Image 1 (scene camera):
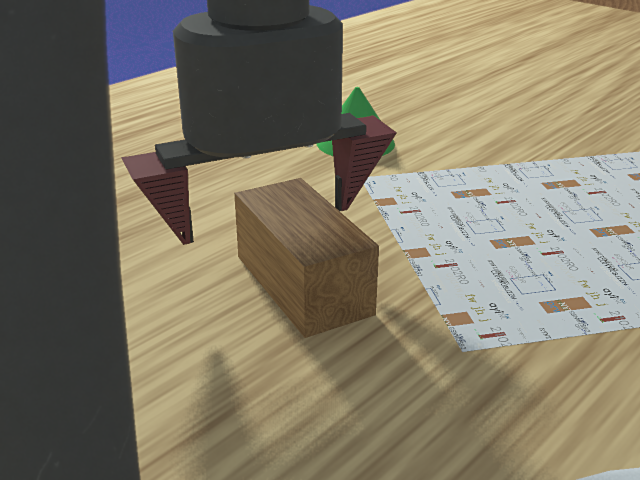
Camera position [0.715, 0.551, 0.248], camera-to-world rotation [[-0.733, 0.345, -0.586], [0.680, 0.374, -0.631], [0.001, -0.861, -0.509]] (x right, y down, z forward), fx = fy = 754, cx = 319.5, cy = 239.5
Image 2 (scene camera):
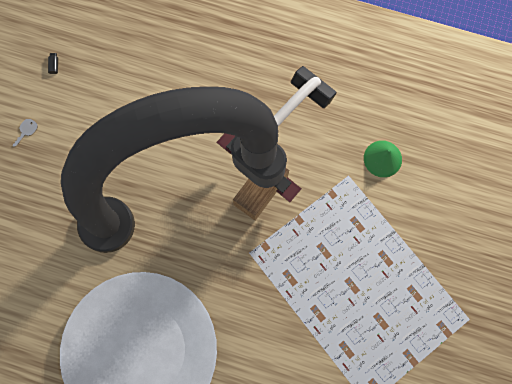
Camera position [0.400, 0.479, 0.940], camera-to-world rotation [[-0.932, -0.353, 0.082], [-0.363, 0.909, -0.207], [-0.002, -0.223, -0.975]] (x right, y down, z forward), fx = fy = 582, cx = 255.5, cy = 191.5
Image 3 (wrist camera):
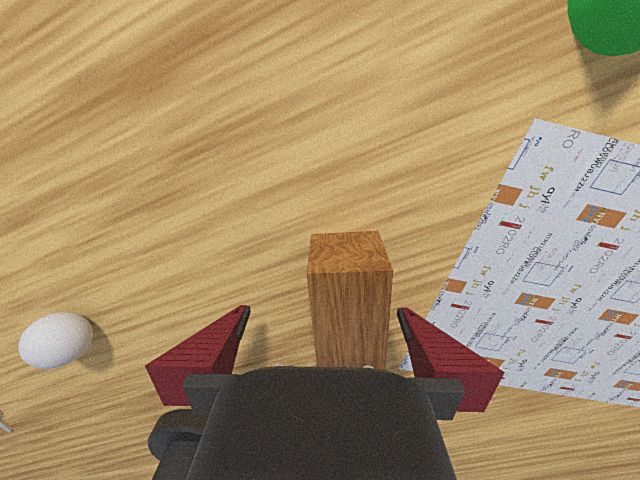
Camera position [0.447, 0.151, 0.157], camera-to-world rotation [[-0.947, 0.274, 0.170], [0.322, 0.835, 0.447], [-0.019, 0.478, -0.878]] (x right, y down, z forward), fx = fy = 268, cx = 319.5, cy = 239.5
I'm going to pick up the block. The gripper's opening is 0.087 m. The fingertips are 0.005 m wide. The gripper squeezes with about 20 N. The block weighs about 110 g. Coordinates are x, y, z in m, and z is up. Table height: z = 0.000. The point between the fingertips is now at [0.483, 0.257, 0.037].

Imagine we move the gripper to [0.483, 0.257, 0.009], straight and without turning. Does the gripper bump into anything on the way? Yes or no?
No

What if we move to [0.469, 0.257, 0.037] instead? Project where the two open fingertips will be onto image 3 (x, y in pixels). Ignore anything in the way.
[271, 303] and [420, 305]

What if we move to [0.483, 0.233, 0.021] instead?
[240, 261] and [382, 263]

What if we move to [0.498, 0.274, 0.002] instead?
[254, 296] and [370, 297]

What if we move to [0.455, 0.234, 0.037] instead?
[279, 266] and [440, 268]

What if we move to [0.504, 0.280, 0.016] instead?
[245, 317] and [366, 319]

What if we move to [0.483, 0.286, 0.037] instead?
[270, 341] and [405, 343]
